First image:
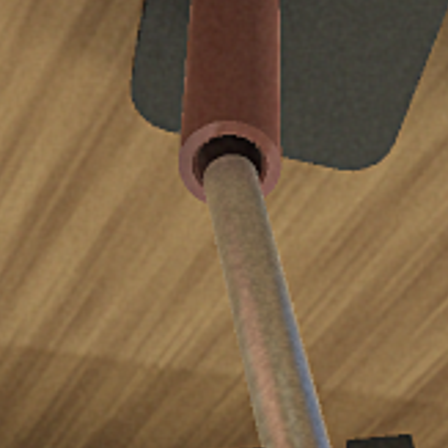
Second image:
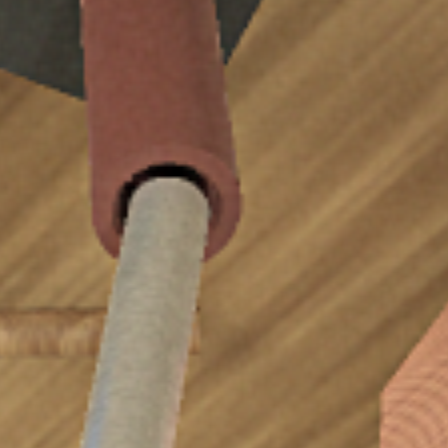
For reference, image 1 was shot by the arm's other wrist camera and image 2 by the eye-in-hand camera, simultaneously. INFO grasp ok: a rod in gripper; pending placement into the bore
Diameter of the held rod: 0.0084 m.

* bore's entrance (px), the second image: [166, 210]
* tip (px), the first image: [230, 178]
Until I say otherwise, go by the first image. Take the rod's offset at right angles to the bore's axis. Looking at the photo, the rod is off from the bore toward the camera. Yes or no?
No
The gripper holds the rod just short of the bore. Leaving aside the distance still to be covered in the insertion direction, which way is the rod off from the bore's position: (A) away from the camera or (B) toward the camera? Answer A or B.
A
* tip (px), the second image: [169, 212]
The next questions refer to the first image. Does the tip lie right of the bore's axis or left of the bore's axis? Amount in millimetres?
right, 0.1 mm
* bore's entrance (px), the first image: [229, 166]
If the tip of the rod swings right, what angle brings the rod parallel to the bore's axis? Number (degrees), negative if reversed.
9
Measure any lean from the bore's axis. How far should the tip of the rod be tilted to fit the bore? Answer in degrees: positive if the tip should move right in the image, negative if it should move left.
+9°
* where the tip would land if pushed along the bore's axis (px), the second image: [168, 202]
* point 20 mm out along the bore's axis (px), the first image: [227, 250]
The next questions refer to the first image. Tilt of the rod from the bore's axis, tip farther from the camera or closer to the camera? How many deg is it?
farther, 1°
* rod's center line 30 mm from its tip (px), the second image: [134, 401]
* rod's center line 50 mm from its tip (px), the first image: [286, 407]
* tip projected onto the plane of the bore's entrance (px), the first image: [230, 171]
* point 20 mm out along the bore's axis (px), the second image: [178, 333]
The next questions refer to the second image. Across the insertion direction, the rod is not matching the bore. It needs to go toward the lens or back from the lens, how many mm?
Back from the lens, 1.0 mm.
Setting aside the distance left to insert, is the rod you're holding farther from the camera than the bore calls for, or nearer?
Nearer
